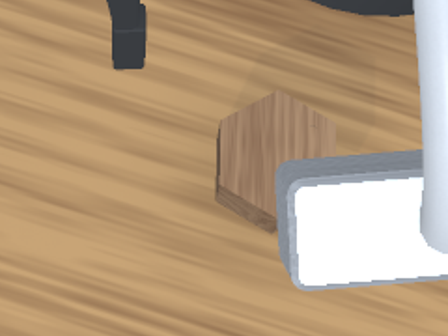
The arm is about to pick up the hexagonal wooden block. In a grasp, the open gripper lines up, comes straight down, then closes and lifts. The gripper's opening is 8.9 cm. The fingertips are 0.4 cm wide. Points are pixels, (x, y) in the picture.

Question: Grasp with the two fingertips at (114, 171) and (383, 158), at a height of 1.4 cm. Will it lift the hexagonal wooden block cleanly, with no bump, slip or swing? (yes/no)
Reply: yes
